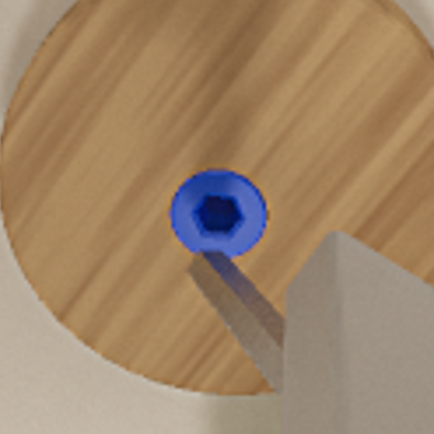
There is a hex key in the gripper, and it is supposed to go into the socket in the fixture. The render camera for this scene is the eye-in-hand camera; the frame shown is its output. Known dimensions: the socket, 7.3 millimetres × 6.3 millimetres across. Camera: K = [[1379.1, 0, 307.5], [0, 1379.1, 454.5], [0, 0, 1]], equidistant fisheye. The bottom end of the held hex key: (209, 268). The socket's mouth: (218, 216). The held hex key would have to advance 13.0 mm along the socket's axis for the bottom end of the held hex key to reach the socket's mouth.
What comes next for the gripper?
Swing the hex key's tail end 13° to the left and 14° away from the viewer, pivoting on its leading end. Turn it 3° clockwise, as seen from its tail end. Move the hex key 0.0031 m toward the viewer. Then guide it straight in.
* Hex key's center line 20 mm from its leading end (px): (236, 302)
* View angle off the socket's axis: 24°
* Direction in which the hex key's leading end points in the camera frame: [-0.26, -0.36, 0.90]
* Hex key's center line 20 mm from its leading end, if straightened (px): (200, 330)
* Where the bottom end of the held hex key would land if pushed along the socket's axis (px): (214, 234)
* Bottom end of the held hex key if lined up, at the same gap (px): (213, 250)
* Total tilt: 19°
